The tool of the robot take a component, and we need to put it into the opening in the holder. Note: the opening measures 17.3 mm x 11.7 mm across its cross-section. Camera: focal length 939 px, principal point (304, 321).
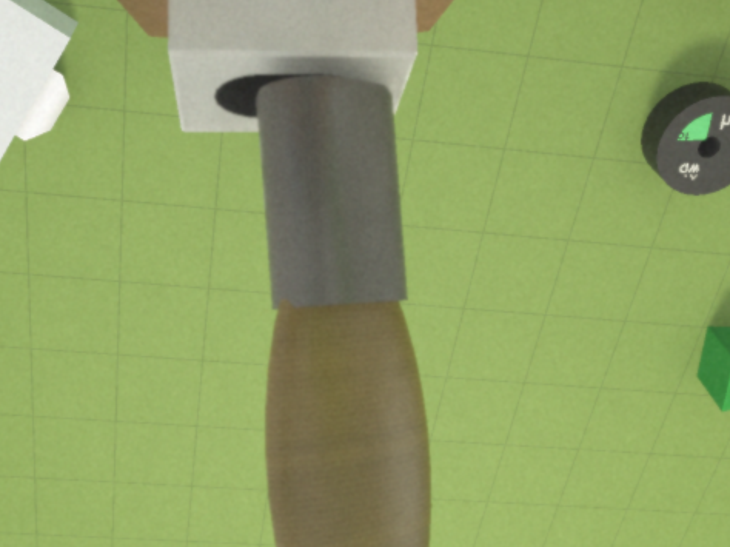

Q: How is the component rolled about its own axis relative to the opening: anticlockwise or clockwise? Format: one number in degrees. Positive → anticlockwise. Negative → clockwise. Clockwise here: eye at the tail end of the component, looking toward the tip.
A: -38
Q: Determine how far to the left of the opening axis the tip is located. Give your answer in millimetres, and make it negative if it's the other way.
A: -4.0
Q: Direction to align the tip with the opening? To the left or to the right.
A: Left
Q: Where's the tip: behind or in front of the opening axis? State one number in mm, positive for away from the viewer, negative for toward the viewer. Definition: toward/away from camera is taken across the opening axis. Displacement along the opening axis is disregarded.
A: -4.8
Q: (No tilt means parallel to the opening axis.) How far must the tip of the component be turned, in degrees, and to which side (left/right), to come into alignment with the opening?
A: 3 degrees, right
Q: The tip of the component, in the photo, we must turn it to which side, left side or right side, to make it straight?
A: right
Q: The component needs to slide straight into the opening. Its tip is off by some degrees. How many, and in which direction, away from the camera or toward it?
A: 12 degrees, toward the camera.
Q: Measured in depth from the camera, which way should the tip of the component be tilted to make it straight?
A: Away from the camera
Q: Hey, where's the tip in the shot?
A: (325, 91)
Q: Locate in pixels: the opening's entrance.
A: (289, 97)
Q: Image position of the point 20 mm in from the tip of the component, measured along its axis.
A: (338, 274)
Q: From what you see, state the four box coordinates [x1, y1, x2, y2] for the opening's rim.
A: [214, 73, 364, 118]
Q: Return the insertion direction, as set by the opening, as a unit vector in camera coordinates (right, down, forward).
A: [-0.02, -0.98, 0.21]
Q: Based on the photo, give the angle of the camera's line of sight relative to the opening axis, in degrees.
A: 65
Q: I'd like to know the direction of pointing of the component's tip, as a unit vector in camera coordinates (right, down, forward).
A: [-0.08, -1.00, 0.00]
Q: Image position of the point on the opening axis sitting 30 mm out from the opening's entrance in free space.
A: (295, 355)
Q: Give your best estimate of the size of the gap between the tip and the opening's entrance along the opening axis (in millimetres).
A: 1.6
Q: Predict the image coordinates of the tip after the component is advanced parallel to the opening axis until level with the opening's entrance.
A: (324, 77)
